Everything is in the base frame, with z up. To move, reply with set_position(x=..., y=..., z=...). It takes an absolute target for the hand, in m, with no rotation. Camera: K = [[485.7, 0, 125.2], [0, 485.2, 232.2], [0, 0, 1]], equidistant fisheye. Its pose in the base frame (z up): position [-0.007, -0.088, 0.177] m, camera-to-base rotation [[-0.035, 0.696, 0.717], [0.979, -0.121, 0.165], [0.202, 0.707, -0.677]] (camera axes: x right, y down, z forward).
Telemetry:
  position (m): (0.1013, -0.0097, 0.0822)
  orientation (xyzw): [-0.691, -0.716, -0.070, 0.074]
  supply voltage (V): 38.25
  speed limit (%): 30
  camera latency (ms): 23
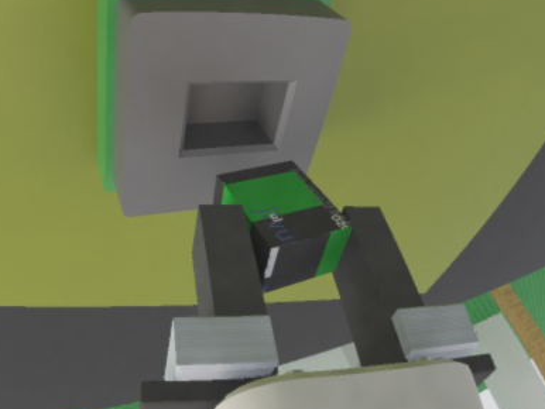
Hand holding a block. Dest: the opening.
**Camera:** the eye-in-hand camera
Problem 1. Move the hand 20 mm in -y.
set_position(x=0.1013, y=-0.0297, z=0.0822)
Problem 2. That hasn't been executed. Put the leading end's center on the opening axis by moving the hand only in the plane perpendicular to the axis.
set_position(x=0.0831, y=-0.0109, z=0.0822)
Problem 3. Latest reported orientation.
[-0.691, -0.716, -0.070, 0.074]
